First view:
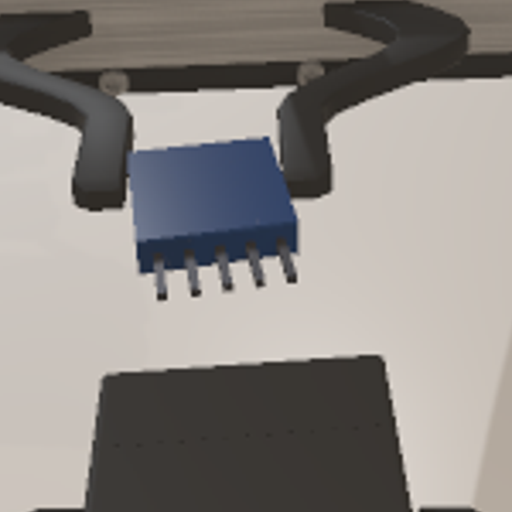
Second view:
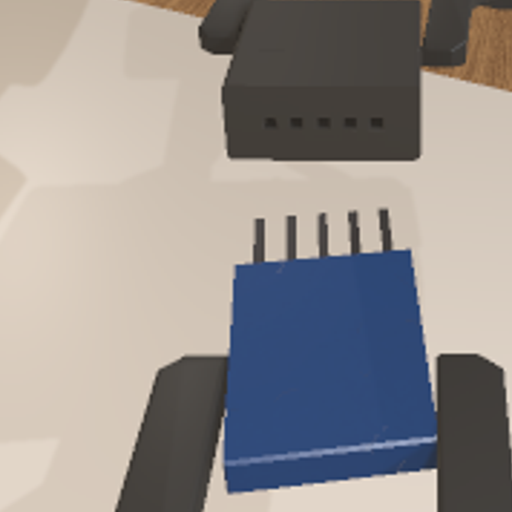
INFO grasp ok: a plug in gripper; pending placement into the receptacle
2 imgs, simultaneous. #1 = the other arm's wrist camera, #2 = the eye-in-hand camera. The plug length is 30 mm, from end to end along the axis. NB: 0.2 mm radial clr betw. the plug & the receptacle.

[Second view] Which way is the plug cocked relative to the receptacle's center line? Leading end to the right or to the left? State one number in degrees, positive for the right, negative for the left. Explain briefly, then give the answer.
Leading end at [322, 216]
30 mm back along its center line: [332, 463]
If it were straight, that would be at [289, 452]
The difference has a component of 45.0 px to the right
At about 11.58 px/mm, that's 45.0 / 11.58 = 3.9 mm
Its back end leans asin(3.9 / 30) = 7° that way, so its leading end points to the left
So: -7

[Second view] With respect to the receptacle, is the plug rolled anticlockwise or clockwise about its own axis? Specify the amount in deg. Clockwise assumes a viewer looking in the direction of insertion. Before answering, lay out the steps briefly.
Across its leading end, its midline runs from [255, 222] to [387, 211]
Matched to the receptacle, that would run from [255, 222] to [387, 211]
So it's rolled about 0°
So: 0 deg
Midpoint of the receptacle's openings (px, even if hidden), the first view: [247, 412]
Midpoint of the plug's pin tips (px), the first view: [228, 288]
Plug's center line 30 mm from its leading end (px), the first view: [199, 159]
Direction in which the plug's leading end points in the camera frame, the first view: [0.24, 0.39, -0.89]
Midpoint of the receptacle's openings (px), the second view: [322, 123]
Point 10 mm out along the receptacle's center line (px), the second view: [315, 172]
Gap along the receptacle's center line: 18.5 mm
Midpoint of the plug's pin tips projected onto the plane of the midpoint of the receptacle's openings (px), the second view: [335, 121]
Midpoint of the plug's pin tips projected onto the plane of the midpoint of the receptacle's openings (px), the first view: [229, 411]

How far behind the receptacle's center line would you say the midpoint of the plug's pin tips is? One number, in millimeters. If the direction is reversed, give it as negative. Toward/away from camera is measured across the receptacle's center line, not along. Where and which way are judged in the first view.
-0.3
